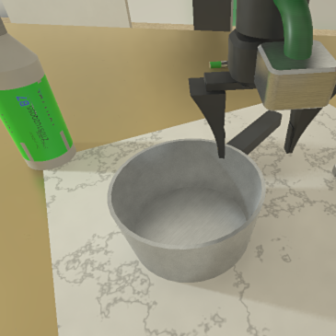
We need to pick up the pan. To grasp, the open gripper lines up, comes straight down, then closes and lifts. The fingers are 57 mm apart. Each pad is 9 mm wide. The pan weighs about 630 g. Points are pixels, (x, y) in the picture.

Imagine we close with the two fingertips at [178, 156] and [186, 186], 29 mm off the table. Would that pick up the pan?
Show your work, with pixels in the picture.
Way in: clear.
The fingers overlap it by 40 mm from their tips.
Width at the pads: 7 mm
Once gripped, the pads press on it about 10° from head-on.
Weight: about 630 g
Center of mass: [193, 208], 65 mm horizontally from the middle of where it's gripped
The pads can hold that.
Answer: Yes.
